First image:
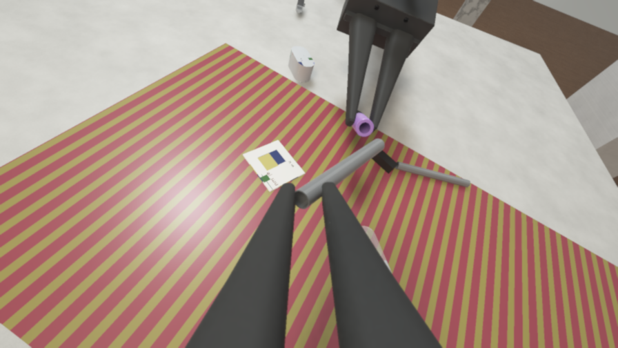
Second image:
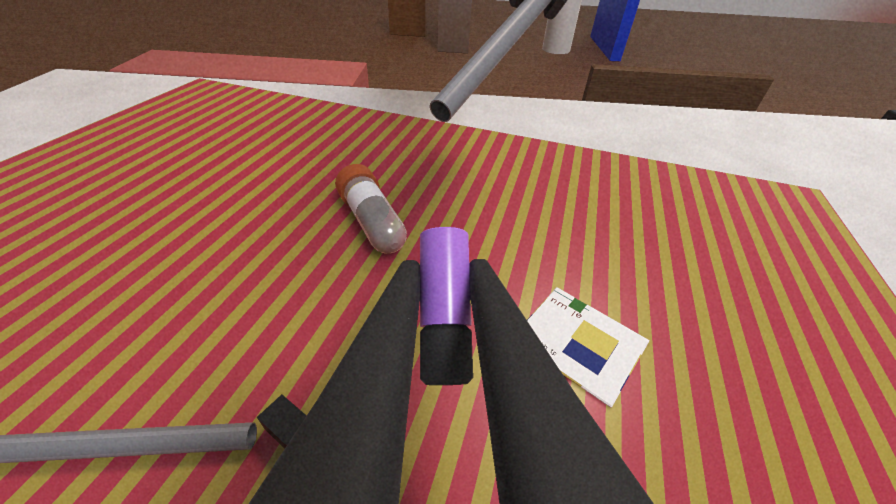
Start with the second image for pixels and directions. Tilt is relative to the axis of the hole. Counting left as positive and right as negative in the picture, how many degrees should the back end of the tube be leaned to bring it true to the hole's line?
32°

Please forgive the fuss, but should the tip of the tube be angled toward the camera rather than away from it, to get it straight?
No
